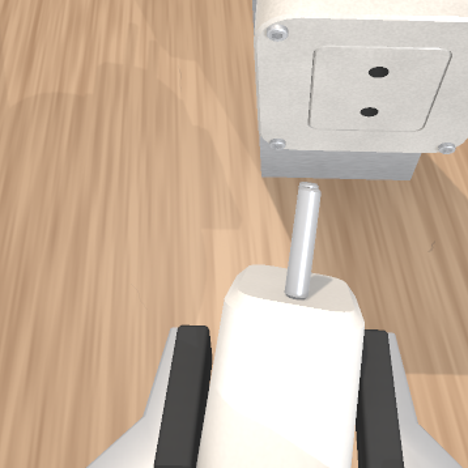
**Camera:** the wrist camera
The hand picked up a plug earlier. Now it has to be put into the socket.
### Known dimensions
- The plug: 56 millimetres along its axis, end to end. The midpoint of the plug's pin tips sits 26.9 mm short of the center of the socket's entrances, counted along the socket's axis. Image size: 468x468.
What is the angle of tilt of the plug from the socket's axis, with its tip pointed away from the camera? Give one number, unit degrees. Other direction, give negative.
-25

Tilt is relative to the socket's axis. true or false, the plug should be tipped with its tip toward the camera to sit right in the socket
false

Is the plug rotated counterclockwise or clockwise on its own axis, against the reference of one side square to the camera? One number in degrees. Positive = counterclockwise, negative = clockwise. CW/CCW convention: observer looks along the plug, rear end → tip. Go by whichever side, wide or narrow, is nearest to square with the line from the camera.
-1

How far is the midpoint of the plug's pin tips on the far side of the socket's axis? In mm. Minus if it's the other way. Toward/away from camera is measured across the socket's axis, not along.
-9.3

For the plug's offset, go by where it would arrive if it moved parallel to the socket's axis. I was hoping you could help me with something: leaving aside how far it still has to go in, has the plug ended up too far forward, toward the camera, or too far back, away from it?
forward

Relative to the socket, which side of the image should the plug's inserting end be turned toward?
Left
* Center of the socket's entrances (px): (373, 93)
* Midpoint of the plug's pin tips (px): (309, 185)
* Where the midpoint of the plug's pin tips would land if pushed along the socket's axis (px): (309, 75)
